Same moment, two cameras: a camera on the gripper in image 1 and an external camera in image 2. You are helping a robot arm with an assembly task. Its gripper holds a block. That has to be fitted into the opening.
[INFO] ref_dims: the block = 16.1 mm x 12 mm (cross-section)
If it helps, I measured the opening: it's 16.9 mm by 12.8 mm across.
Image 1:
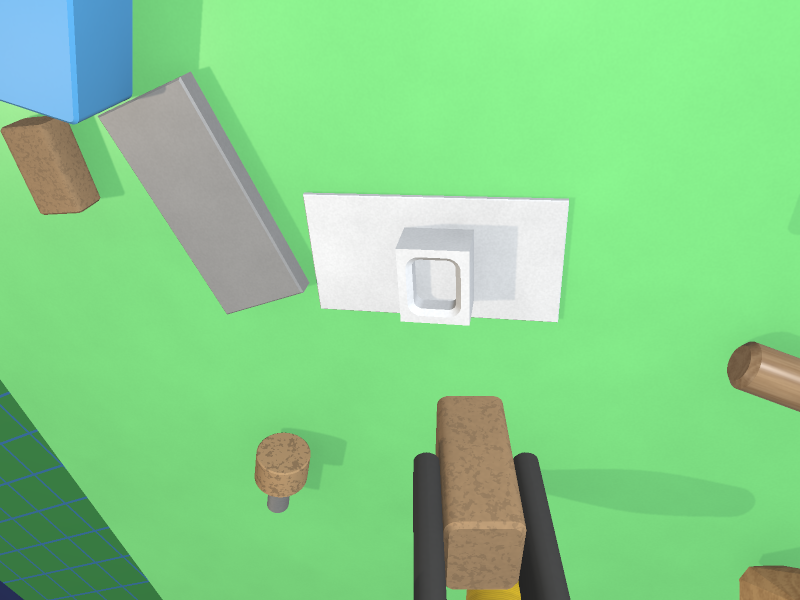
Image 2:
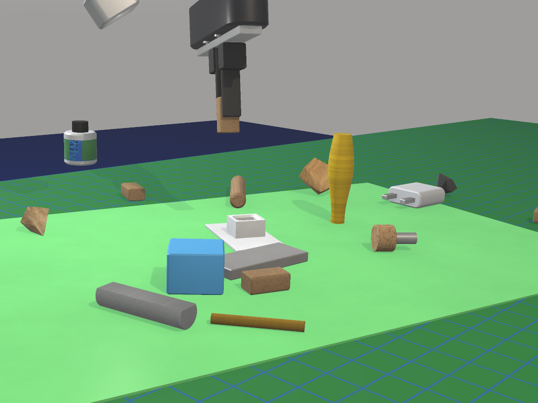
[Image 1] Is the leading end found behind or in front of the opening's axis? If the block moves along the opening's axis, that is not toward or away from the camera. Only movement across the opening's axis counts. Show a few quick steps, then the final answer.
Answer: Image 1: leading end at (467, 425), opening at (433, 288)
Image 2: leading end at (228, 132), opening at (246, 217)
Let g be the gap along the axis, d the offset away from image 1's camera, and s the offset to the right in image 1
s ≈ 14.3 mm
In image 1 it looks 23.1 mm out along the axis: 0.55 g + 0.84 d - 0.06 s = 23.1
In image 2 it looks 66.8 mm out along the axis: 0.97 g + 0.04 d + 0.24 s = 66.8
Solving: g = 65.9 mm, d = -14.6 mm
Final answer: in front
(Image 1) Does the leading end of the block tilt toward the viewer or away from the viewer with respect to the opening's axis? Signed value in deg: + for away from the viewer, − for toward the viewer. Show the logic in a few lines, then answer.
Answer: Leading end at (467, 425)
20 mm back along its center line: (477, 514)
If it were straight, that would be at (455, 514)
The difference has a component of 2.9 px toward the viewer
At about 4.02 px/mm, that's 2.9 / 4.02 = 0.7 mm
Its rear end leans asin(0.7 / 20) = 2° that way, so its leading end points away from the viewer
Final answer: 2
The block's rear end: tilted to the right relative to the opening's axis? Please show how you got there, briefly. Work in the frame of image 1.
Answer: Leading end at (467, 425)
20 mm back along its center line: (477, 514)
If it were straight, that would be at (455, 514)
The difference has a component of 22.1 px to the right
At about 6.29 px/mm, that's 22.1 / 6.29 = 3.5 mm
Its rear end leans asin(3.5 / 20) = 10° that way, so its leading end points to the left
Final answer: yes
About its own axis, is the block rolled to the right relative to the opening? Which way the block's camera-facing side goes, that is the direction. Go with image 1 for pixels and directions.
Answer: yes
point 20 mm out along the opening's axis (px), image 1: (422, 327)
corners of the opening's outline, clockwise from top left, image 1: (410, 262), (454, 263), (455, 313), (413, 311)
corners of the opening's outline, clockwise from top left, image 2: (233, 216), (253, 215), (259, 218), (239, 220)
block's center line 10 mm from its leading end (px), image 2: (228, 120)
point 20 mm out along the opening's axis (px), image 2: (247, 193)
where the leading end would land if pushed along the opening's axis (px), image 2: (225, 213)
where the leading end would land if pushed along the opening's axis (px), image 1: (492, 256)
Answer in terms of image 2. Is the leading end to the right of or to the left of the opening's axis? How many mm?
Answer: 16.5 mm left
